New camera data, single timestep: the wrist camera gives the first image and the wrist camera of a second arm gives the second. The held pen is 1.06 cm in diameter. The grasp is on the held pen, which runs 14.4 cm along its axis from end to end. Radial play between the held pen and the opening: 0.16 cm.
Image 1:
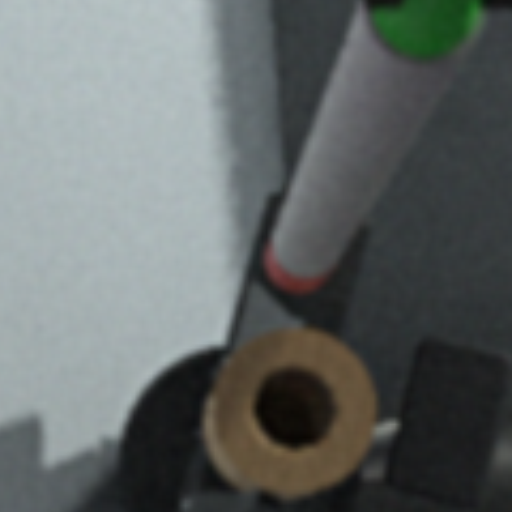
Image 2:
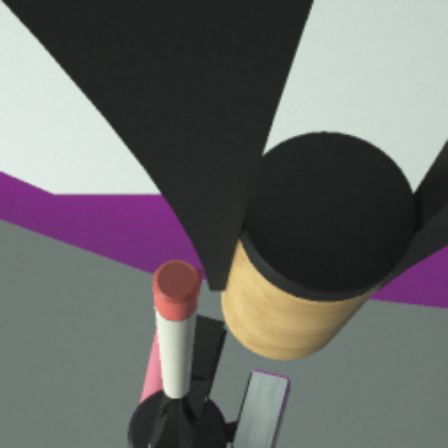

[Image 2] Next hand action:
Shift the held pen 24.0 mm right. Then push it straight in.
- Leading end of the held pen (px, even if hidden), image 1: (298, 261)
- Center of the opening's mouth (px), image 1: (294, 409)
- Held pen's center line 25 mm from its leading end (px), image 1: (313, 230)
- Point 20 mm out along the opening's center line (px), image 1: (305, 397)
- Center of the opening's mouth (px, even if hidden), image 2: (283, 299)
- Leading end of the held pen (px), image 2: (176, 280)
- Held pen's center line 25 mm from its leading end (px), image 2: (176, 314)
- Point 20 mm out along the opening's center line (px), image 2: (270, 326)
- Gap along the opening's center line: 3.9 mm
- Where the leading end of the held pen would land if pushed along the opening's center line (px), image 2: (176, 273)
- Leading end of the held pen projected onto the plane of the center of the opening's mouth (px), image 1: (296, 265)
